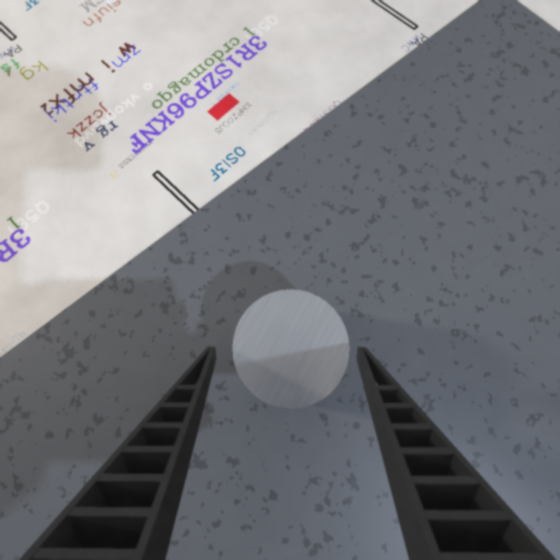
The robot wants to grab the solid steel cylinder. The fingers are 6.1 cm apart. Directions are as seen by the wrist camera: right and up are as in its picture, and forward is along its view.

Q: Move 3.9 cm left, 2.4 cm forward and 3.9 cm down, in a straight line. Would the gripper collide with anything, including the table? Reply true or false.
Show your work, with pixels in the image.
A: Path of the gripper's tip: (286, 352) to (208, 419)
Height above the table: 4.1 cm to 0.9 cm
After 0.6 cm, a finger hits the solid steel cylinder at (348, 356).
Answer: true
